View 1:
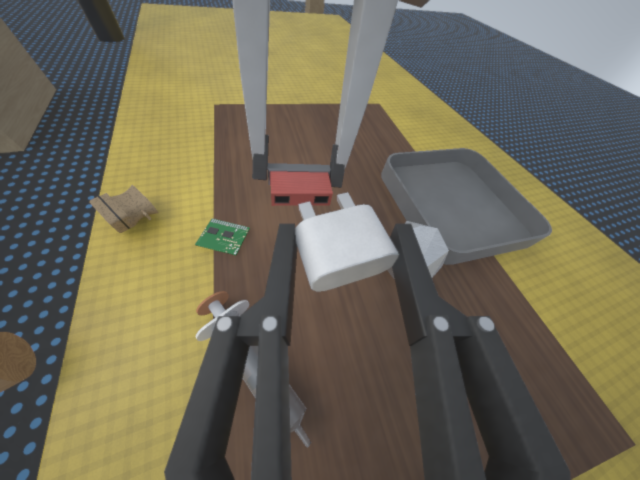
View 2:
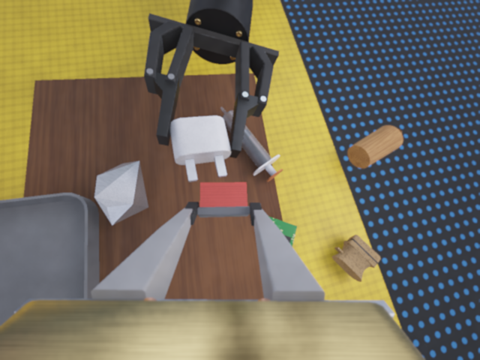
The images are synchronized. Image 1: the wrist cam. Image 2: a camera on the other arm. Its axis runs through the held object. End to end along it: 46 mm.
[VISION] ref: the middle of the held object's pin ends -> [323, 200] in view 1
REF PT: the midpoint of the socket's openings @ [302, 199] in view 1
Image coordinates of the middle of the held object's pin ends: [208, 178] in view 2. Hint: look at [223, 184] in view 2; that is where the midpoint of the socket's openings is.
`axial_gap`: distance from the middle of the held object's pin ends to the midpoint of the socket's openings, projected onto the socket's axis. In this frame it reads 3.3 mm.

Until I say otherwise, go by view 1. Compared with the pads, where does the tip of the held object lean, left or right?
left
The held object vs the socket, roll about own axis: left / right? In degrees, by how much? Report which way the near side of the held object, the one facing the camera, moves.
left, 8°
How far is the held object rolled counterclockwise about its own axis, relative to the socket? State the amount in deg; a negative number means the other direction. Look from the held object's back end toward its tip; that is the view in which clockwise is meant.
+8
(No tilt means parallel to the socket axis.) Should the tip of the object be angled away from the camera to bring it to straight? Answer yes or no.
yes
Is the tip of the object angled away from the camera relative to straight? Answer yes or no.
no
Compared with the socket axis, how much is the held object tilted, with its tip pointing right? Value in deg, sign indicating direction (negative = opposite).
-10
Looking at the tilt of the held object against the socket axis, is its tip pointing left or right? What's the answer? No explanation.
left
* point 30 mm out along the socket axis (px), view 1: [307, 244]
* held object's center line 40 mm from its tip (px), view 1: [351, 262]
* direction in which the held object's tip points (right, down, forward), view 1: [-0.31, -0.81, 0.50]
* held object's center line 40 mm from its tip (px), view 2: [198, 130]
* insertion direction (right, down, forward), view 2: [0.03, 0.97, -0.25]
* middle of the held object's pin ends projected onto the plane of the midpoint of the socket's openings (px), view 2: [208, 183]
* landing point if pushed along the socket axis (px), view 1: [322, 195]
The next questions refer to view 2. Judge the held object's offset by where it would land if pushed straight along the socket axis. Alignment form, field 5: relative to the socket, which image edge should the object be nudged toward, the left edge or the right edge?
Right edge
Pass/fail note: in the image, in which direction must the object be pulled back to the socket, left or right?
Right
